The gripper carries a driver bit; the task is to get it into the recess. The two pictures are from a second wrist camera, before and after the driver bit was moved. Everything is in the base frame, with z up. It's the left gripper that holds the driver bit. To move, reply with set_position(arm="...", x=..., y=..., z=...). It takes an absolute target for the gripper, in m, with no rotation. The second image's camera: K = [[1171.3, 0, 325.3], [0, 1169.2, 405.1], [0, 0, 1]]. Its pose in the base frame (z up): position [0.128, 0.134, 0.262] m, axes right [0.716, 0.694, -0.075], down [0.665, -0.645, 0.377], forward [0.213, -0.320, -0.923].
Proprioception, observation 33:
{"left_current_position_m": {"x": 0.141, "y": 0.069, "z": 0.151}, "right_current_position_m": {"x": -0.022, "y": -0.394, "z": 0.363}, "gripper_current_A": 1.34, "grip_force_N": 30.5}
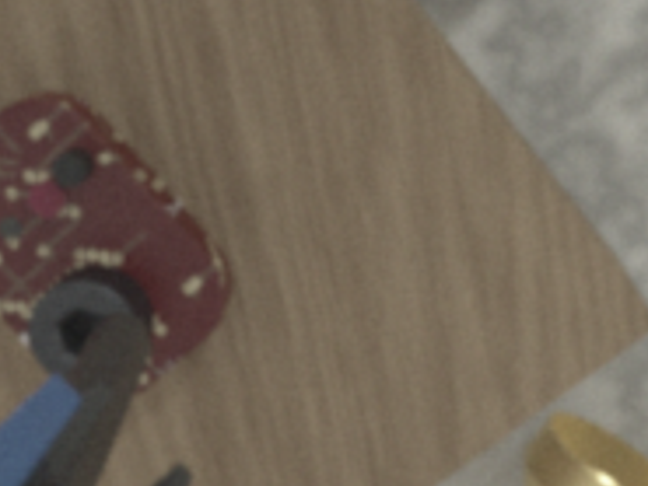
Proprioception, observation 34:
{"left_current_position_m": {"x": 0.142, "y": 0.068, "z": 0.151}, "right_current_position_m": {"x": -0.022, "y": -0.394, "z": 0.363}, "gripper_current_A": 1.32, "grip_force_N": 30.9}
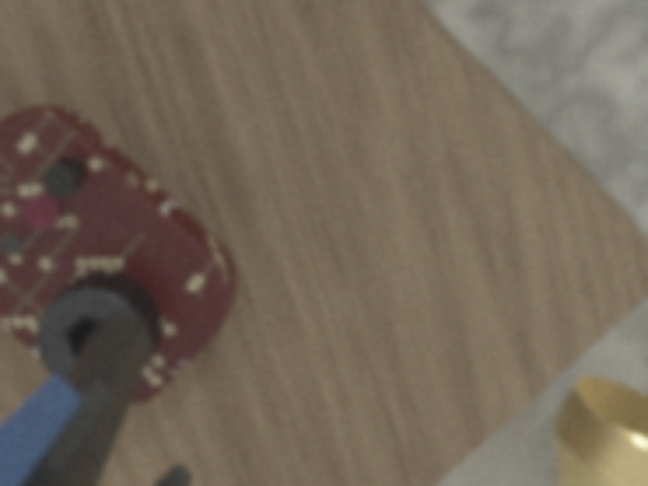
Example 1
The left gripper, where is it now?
{"x": 0.142, "y": 0.068, "z": 0.151}
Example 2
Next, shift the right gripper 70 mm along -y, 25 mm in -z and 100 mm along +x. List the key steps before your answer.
Now at {"x": -0.022, "y": -0.394, "z": 0.363}
Move by {"x": 0.100, "y": -0.070, "z": -0.025}
x: -0.022 + 0.100 = 0.078
y: -0.394 - 0.070 = -0.464
z: 0.363 - 0.025 = 0.338
Answer: set_position(arm="right", x=0.078, y=-0.464, z=0.338)
